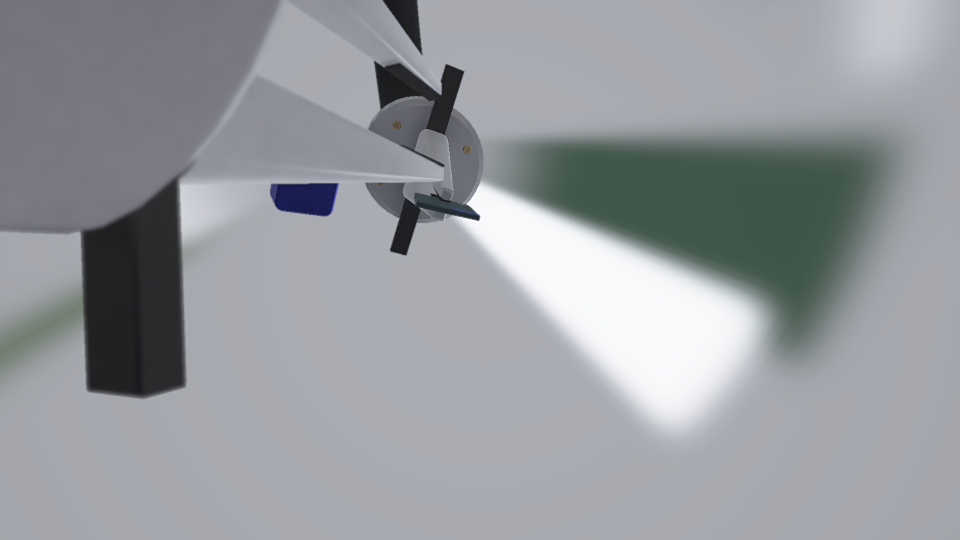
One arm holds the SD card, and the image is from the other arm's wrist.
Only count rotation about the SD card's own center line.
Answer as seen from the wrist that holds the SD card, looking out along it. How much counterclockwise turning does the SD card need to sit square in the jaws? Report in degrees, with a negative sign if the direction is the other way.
4

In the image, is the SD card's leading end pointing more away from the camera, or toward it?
Toward

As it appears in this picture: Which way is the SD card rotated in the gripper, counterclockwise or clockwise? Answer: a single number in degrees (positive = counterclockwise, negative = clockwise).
4

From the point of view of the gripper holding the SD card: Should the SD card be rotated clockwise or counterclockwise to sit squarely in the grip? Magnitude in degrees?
Counterclockwise, 4°

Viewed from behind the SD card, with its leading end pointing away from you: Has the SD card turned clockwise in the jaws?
Yes
